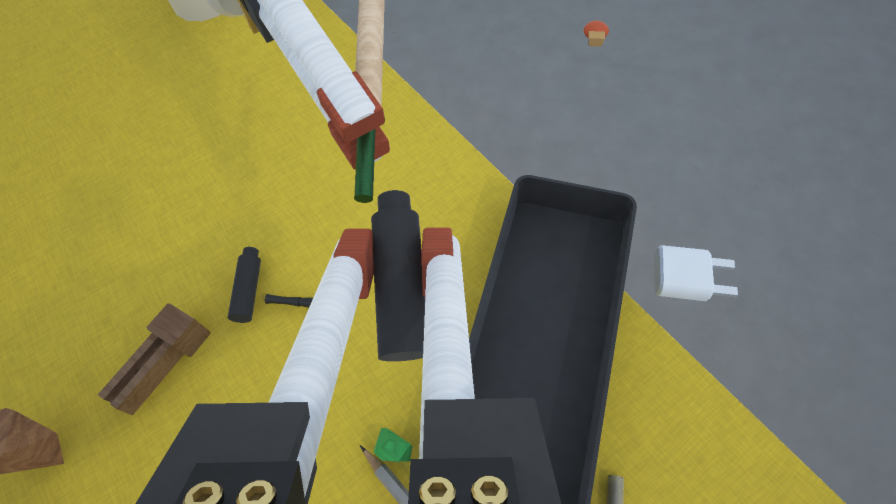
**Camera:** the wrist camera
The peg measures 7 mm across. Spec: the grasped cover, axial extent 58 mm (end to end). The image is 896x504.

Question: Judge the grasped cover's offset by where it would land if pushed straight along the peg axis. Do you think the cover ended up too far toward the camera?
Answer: Yes
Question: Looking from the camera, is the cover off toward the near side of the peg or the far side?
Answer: Near side
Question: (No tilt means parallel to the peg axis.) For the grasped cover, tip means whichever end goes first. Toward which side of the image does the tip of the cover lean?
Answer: Left
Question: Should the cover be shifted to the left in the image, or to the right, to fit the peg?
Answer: It should be shifted to the left.
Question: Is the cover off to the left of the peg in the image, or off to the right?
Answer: It's off to the right.
